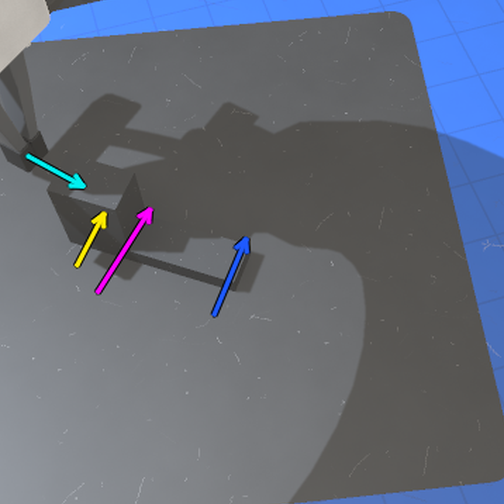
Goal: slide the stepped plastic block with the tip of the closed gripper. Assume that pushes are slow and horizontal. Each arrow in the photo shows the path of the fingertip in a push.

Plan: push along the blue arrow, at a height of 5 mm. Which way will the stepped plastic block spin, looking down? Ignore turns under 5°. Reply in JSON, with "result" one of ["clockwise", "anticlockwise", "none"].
{"result": "anticlockwise"}
